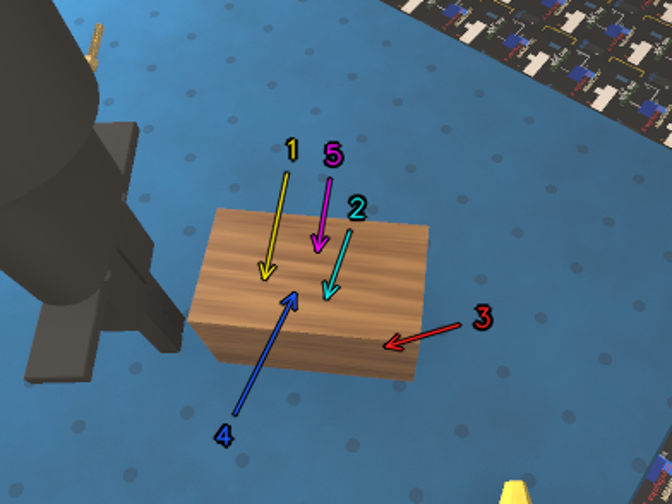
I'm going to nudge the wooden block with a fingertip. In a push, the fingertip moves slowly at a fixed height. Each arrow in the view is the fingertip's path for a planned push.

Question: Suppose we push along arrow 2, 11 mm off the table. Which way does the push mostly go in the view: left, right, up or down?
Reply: down

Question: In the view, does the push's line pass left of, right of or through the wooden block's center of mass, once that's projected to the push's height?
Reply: Through it

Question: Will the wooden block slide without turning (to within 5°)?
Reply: Yes.
